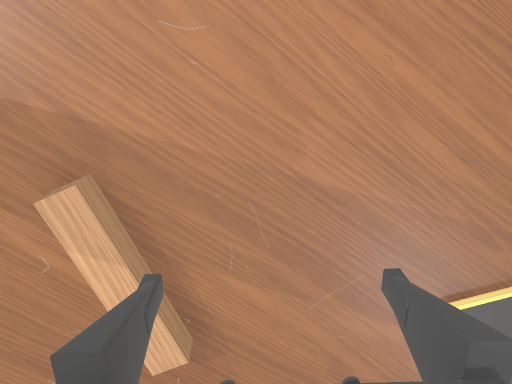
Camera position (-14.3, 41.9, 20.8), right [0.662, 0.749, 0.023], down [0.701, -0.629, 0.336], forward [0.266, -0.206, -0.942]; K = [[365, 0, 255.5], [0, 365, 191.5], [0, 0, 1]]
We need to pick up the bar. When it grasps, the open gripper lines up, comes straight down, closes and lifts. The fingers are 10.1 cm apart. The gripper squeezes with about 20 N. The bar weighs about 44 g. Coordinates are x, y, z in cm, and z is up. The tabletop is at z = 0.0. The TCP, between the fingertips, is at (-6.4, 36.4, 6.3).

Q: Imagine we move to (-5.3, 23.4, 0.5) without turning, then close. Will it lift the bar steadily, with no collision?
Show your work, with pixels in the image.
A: Open fingertips: (61, 355) and (207, 351)
Their height above the table: 0.5 cm
Way in: clear.
The fingers overlap it by 1.6 cm from their tips.
Width at the pads: 2.7 cm
Once gripped, the pads press on it about 5° from head-on.
Weight: about 44 g
Center of mass: (123, 280), 6.5 cm horizontally from the middle of where it's gripped
The pads can hold that.
Answer: Yes

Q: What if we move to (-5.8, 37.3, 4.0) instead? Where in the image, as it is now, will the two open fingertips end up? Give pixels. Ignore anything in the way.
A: (192, 256) and (386, 252)
